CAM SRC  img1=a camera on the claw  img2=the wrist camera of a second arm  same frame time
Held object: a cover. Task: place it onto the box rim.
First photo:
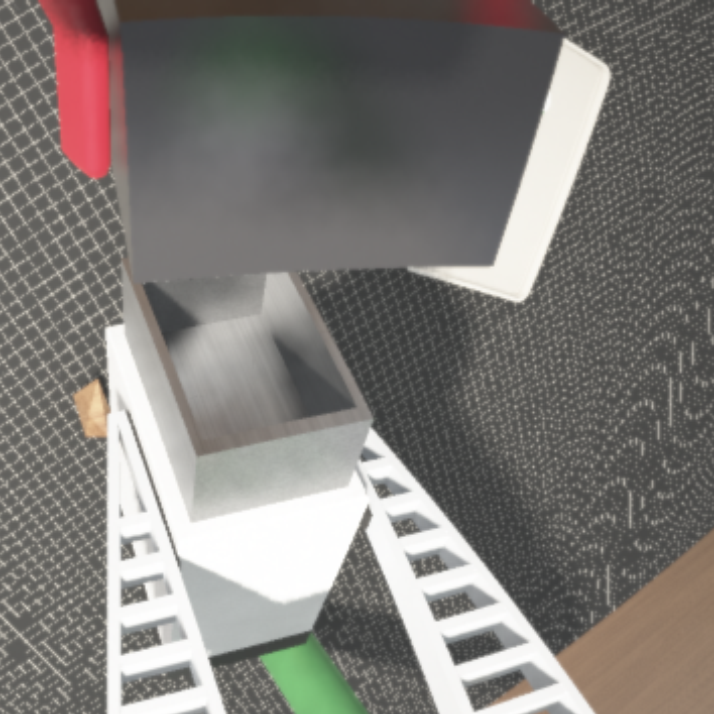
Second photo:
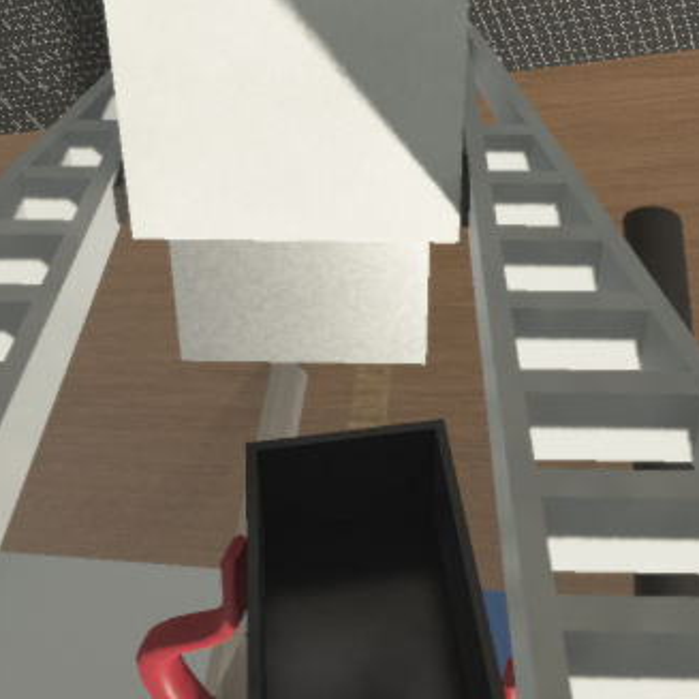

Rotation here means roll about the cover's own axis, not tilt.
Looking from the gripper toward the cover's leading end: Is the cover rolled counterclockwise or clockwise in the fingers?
clockwise
